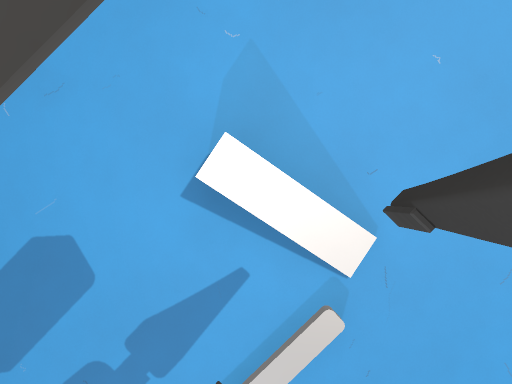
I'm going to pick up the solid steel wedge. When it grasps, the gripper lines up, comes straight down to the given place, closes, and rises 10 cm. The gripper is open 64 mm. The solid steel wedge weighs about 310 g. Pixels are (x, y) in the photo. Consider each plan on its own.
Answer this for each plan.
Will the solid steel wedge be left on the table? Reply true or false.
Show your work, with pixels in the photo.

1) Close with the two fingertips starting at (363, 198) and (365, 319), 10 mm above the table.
Way in: clear.
Between the pads: nothing. They close 4 mm short of it.
Answer: true

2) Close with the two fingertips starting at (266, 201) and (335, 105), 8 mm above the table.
Way in: a finger hits the solid steel wedge at (260, 201).
Answer: true

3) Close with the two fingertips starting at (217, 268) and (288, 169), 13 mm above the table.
Way in: clear.
The fingers overlap it by 7 mm from their tips.
Width at the pads: 26 mm
Once gripped, the pads press on it head-on.
Weight: about 310 g
Center of mass: (270, 195), 1 mm horizontally from the middle of where it's gripped
The pads can hold that.
Answer: false
